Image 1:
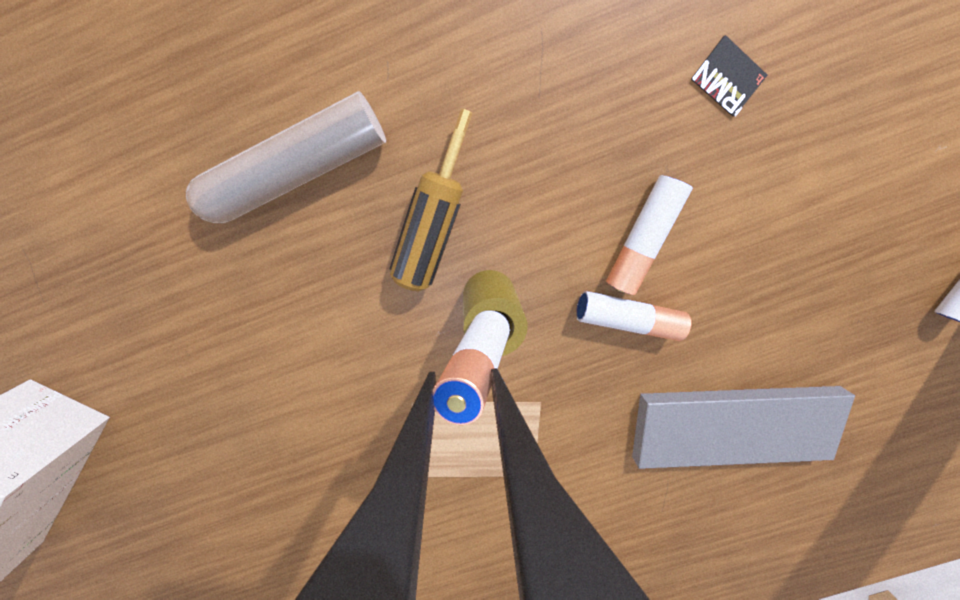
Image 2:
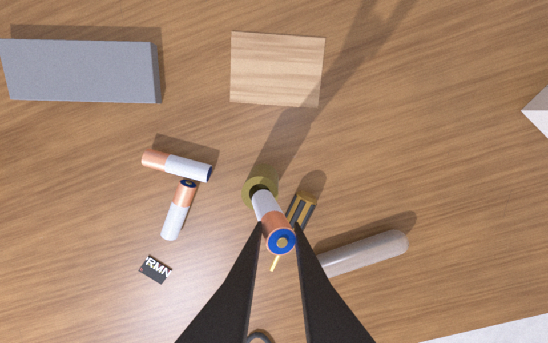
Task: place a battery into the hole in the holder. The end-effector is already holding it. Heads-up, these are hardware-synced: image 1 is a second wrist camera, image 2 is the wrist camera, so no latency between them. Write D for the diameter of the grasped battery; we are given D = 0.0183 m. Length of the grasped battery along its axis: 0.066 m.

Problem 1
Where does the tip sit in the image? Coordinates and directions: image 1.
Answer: (490, 328)

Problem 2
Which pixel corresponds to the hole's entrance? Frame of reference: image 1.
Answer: (495, 328)

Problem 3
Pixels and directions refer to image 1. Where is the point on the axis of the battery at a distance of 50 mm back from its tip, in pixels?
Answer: (467, 380)

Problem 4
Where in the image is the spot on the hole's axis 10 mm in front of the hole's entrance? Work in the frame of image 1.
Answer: (497, 336)

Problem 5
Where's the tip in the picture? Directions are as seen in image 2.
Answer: (262, 199)

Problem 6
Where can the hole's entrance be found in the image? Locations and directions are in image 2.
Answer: (259, 194)

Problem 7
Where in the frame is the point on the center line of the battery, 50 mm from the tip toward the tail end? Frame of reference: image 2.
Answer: (276, 229)

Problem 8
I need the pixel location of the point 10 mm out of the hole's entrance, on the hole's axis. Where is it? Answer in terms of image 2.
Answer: (258, 198)

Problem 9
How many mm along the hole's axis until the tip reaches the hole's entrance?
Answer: 6.0 mm

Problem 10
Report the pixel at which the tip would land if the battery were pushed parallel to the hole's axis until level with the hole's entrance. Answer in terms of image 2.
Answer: (263, 197)

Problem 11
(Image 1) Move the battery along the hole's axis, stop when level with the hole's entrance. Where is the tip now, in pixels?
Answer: (489, 323)

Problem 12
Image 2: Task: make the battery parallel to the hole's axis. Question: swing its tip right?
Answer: yes

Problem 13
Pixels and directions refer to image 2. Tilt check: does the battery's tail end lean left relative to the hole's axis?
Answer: no

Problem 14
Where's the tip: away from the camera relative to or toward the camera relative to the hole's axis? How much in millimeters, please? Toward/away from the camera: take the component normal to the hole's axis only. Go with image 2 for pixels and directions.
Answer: away, 2.0 mm

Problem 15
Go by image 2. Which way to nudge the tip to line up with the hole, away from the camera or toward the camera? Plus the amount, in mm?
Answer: toward, 2.0 mm

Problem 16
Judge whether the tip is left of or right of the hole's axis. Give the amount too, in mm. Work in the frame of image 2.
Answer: right, 3.4 mm

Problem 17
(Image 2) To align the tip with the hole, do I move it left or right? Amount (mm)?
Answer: left, 3.4 mm
